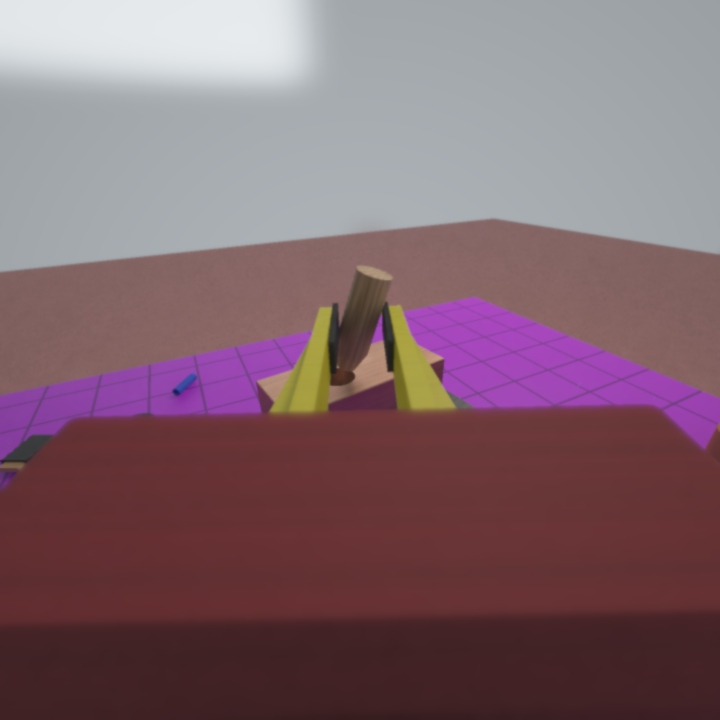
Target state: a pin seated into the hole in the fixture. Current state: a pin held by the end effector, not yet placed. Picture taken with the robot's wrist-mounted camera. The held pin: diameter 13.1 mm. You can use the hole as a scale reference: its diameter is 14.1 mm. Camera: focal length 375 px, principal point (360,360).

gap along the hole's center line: 4.5 mm
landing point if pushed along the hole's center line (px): (346,376)
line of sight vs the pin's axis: 61°
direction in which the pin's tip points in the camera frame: [-0.27, 0.85, 0.46]
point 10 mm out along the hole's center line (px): (336,354)

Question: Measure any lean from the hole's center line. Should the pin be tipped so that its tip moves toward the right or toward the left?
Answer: Its tip should move toward the right.

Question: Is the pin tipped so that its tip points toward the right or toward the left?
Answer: Its tip points toward the left.
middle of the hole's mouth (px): (337,376)
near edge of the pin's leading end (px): (346,371)
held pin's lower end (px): (346,366)
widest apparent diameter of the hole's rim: 36 px
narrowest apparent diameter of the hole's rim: 18 px
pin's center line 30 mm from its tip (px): (367,294)
